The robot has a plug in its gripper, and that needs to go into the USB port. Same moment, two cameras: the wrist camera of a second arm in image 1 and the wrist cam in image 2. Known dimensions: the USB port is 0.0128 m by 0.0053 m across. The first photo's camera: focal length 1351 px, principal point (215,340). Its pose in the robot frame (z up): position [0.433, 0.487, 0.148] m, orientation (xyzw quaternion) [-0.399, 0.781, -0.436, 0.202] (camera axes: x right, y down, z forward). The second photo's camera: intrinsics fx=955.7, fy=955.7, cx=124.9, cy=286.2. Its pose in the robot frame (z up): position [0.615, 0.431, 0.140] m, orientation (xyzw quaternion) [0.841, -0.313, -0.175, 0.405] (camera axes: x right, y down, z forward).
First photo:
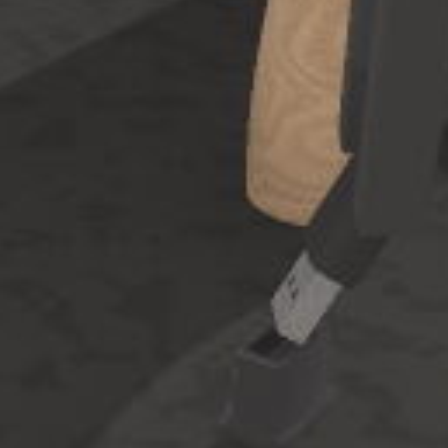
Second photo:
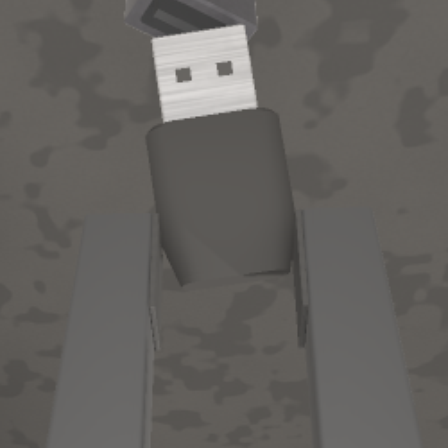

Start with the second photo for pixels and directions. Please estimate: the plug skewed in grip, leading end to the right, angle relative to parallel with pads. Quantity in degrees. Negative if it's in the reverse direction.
-8
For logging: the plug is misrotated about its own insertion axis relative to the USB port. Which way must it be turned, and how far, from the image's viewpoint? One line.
clockwise 34 degrees
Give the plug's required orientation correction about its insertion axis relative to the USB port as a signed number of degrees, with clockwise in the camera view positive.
34°
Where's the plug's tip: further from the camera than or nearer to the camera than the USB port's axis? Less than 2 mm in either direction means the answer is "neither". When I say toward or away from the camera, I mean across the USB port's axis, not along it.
neither
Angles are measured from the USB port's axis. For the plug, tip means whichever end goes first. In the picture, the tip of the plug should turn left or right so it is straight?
right
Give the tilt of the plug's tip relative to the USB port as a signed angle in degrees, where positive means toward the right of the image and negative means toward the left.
-8°
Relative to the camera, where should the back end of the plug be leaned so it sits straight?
Toward the camera
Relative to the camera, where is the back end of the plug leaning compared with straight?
Away from the camera
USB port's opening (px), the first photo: (283,336)
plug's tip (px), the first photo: (286,323)
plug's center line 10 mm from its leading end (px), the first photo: (320,271)
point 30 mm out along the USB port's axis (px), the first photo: (295,159)
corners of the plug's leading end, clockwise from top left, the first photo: (270,301), (294,314), (302,346), (276,333)
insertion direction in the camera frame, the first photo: [-0.03, 0.84, 0.54]
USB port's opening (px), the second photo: (190,26)
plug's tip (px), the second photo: (197,37)
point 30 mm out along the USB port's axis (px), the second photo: (190,193)
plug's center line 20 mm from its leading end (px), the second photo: (220,184)
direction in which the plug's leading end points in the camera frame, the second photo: [-0.13, -0.98, 0.17]
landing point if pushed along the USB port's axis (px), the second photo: (197,28)
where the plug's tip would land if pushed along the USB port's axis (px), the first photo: (285,333)
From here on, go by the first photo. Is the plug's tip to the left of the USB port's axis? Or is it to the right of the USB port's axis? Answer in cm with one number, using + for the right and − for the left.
0.03
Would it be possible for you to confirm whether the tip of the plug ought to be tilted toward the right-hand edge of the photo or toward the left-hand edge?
It ought to be tilted toward the right-hand edge.
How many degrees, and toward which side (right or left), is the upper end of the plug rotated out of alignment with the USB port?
28° to the right
